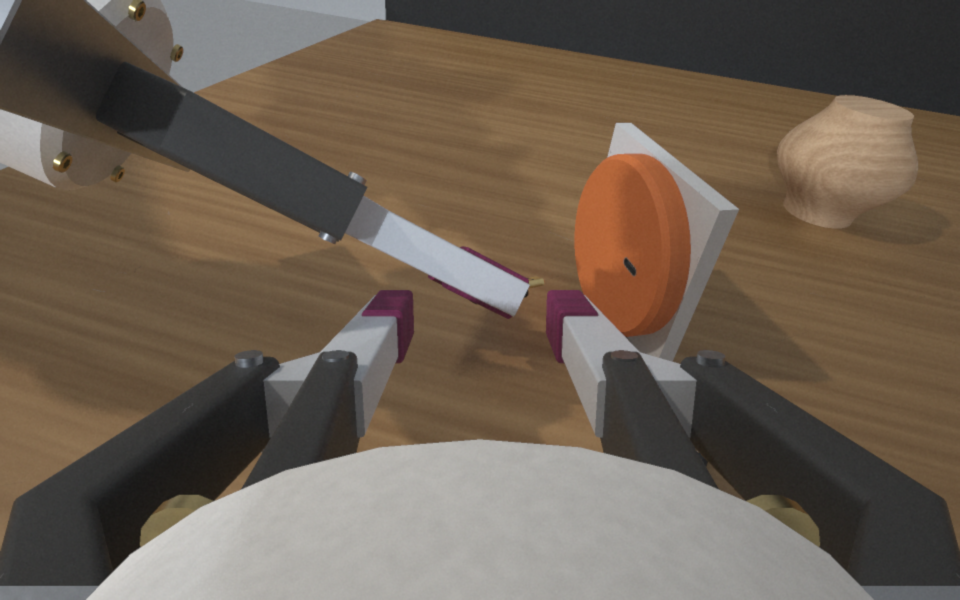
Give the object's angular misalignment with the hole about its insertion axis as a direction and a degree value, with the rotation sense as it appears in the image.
anticlockwise 30.0 deg

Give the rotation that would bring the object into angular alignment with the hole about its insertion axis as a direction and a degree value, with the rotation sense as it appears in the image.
clockwise 30.0 deg

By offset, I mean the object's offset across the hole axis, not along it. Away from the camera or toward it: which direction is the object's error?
Toward the camera.

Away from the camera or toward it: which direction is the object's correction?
Away from the camera.

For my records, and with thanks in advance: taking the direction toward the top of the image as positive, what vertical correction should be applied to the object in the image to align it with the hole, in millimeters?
+2.2 mm

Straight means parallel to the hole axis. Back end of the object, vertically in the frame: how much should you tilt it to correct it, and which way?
6.3°, up

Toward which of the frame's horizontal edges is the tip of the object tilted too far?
Toward the top edge

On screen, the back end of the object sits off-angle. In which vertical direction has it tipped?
Down
